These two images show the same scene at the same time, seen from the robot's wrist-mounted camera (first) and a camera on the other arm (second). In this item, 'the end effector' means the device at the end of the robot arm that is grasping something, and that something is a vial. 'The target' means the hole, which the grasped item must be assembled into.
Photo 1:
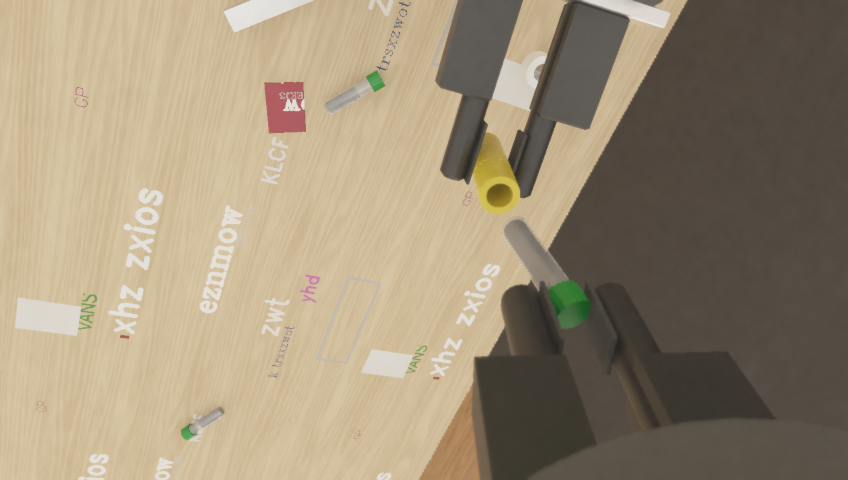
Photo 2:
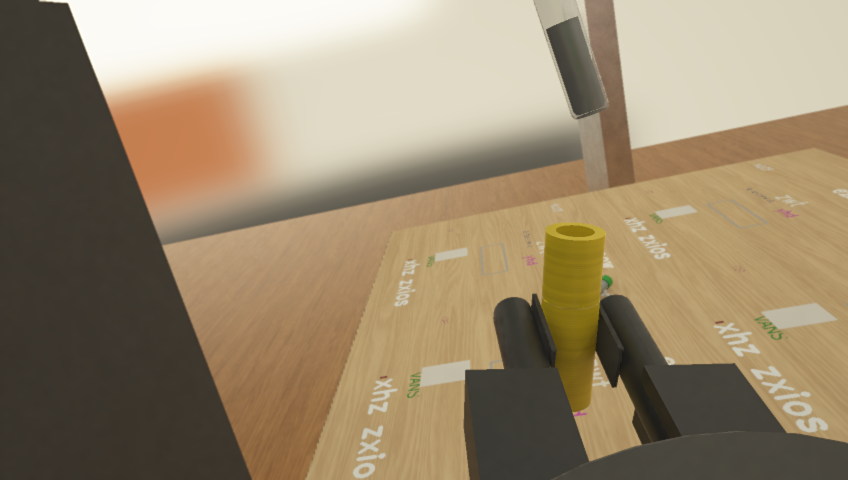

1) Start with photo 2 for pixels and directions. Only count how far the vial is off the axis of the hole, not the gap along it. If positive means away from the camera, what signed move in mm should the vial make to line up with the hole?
+2.6 mm

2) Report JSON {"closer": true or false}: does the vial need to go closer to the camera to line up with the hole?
{"closer": false}

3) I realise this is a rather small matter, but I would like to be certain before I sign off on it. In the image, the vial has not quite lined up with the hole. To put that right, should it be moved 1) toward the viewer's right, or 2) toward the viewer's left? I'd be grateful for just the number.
2

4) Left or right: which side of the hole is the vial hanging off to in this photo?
right

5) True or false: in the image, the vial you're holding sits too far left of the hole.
False

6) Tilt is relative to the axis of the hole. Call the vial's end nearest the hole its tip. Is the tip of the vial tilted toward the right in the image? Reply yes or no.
yes

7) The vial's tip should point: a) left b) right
a
